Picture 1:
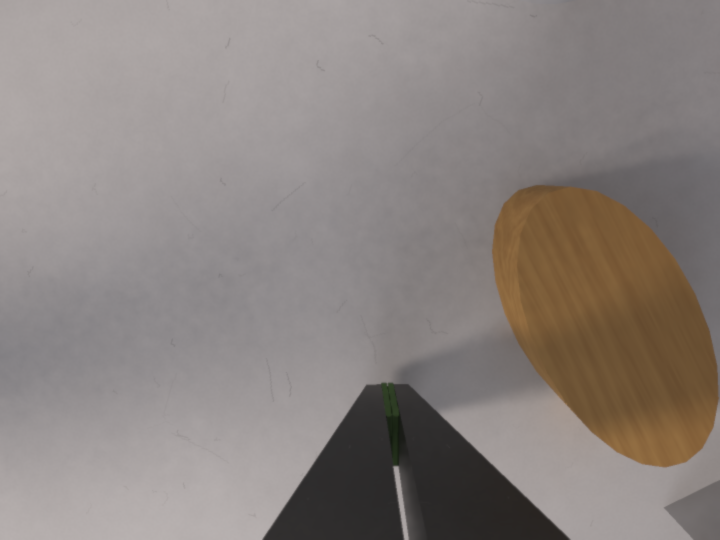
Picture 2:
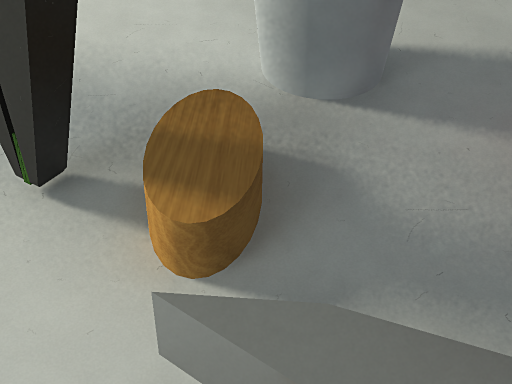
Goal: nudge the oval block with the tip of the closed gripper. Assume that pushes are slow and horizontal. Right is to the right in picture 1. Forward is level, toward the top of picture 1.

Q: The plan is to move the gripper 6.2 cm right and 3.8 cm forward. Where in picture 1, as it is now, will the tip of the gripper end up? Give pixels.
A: [601, 282]

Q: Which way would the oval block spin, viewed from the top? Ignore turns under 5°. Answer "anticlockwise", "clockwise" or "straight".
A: clockwise

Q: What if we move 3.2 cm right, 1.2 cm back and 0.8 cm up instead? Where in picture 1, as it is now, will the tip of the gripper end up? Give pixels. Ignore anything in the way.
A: [497, 454]
